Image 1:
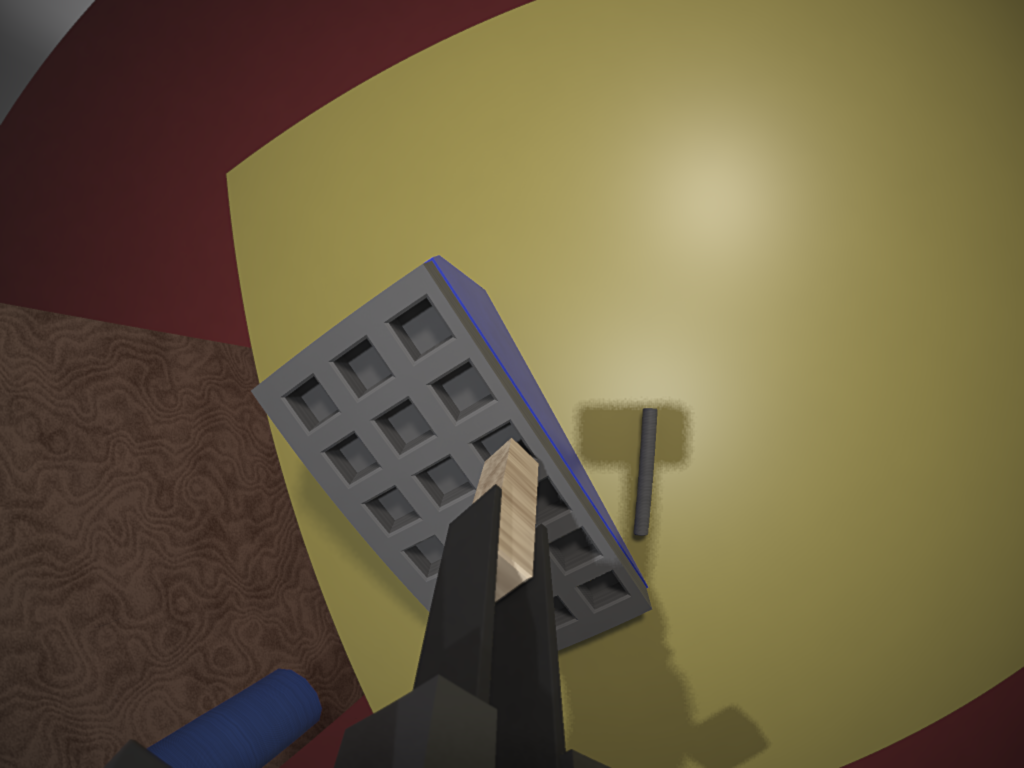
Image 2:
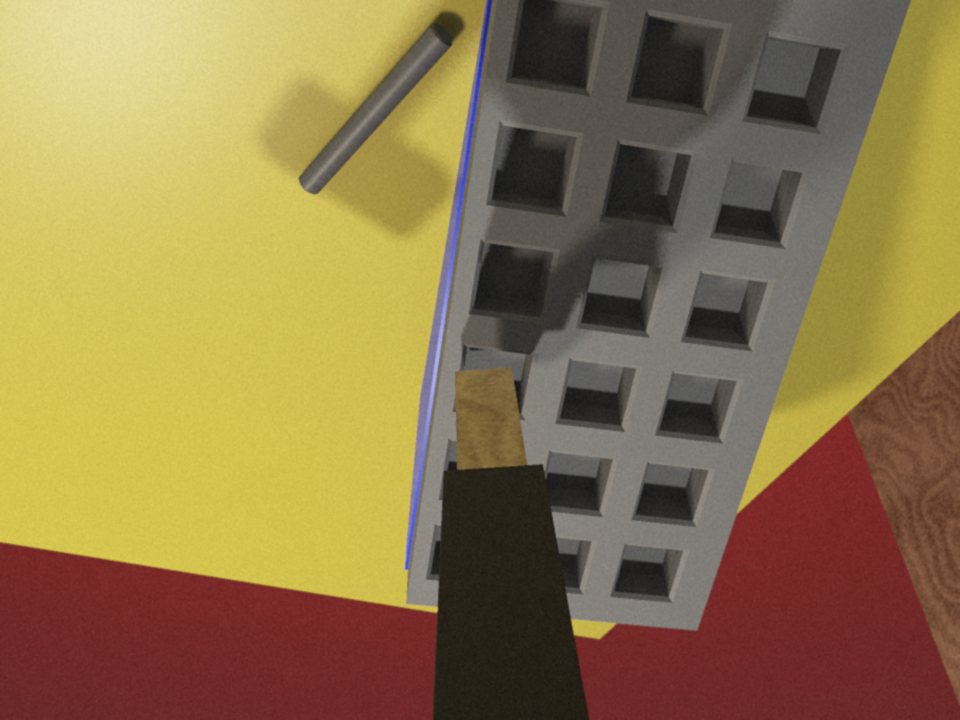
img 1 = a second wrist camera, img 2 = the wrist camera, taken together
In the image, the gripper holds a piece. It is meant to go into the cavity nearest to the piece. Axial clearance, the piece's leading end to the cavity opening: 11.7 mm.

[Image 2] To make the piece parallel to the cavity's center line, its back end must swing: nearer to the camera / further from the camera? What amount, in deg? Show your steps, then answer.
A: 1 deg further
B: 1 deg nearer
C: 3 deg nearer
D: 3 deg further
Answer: If it were straight, the piece would be seen about 26° from end-on
It's seen about 29° from end-on
Its back end leans 29 - 26 = 3° further from the camera, so its tip points nearer to the camera
Final answer: C
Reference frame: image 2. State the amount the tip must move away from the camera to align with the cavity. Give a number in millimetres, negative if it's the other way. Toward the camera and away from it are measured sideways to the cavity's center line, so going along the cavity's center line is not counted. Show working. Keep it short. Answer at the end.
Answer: Image 2: tip at [484, 392], cavity at [495, 383]
Image 1: tip at [511, 461], cavity at [502, 451]
Let g be the gap along the axis, d the offset away from image 2's camera, and s the offset to the right in image 2
s ≈ -3.6 mm
In image 2 it looks 2.2 mm out along the axis: 0.43 g + 0.9 d + 0.02 s = 2.2
In image 1 it looks 3.8 mm out along the axis: 0.43 g - 0.5 d + 0.75 s = 3.8
Solving: g = 11.6 mm, d = -3.0 mm
Final answer: 3.0
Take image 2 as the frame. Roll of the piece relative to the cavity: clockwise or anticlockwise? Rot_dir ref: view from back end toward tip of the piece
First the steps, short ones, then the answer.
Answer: Across its tip, its midline runs from [460, 394] to [509, 390]
Matched to the cavity, that would run from [460, 389] to [508, 395]
So it's rolled about 13° anticlockwise
Final answer: anticlockwise
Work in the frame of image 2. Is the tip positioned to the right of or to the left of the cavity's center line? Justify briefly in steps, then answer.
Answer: Tip at [484, 392], cavity at [495, 383]
Gap along the axis ≈ 11.7 mm
Pushed straight in, it lands at [482, 375]
Its miss has a component of 11.5 px to the left
Scale that way ≈ 3.23 px/mm
Offset = 11.5 / 3.23 = 3.6 mm
Final answer: left
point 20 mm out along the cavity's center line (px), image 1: [499, 471]
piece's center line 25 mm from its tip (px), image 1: [507, 487]
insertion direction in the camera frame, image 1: [0.03, -0.31, 0.95]
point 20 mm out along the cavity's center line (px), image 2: [499, 412]
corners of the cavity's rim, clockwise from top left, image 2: [467, 348], [533, 357], [521, 415], [457, 408]
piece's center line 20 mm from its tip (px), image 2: [487, 427]
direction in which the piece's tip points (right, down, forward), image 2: [-0.04, -0.45, 0.89]
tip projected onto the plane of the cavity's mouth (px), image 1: [512, 450]
